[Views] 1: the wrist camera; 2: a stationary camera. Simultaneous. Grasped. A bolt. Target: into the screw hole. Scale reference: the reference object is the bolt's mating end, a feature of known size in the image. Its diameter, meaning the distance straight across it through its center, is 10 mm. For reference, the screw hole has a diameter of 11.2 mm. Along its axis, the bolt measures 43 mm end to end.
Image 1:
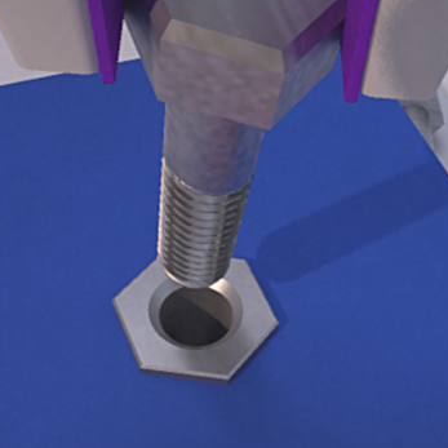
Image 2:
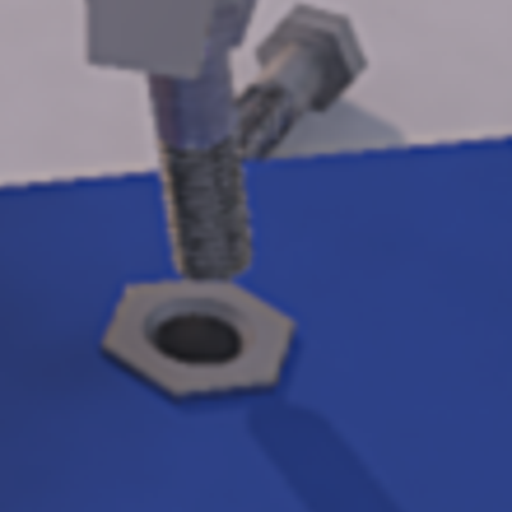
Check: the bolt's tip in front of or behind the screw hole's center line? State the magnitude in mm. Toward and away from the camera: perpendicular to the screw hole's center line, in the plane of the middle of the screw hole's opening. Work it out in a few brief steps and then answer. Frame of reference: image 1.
Image 1: bottom at (194, 256), screw hole at (196, 309)
Image 2: bottom at (213, 259), screw hole at (199, 330)
Let g be the gap along the axis, d the offset away from image 1's camera, and s the offset to the right in image 1
s ≈ 0.1 mm
In image 1 it looks 7.0 mm out along the axis: 0.57 g + 0.82 d = 7.0
In image 2 it looks 8.8 mm out along the axis: 0.8 g + 0.02 d - 0.61 s = 8.8
Solving: g = 11.1 mm, d = 0.9 mm
Answer: behind, 0.9 mm
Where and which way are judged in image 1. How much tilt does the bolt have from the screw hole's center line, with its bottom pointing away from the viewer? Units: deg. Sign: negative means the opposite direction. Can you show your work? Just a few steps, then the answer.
Bottom at (194, 256)
30 mm back along its center line: (219, 95)
If it were straight, that would be at (183, 48)
The difference has a component of 39.6 px toward the viewer
At about 7.36 px/mm, that's 39.6 / 7.36 = 5.4 mm
Its back end leans asin(5.4 / 30) = 10° that way, so its bottom points away from the viewer
Answer: 10
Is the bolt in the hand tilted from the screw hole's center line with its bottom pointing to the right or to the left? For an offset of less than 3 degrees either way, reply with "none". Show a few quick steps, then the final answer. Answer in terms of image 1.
Bottom at (194, 256)
30 mm back along its center line: (219, 95)
If it were straight, that would be at (183, 48)
The difference has a component of 33.8 px to the right
At about 10.81 px/mm, that's 33.8 / 10.81 = 3.1 mm
Its back end leans asin(3.1 / 30) = 6° that way, so its bottom points to the left
Answer: left
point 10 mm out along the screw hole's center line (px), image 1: (193, 266)
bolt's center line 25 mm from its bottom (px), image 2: (192, 98)
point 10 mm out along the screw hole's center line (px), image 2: (206, 266)
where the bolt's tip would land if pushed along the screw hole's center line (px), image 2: (205, 332)
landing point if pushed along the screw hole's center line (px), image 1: (196, 305)
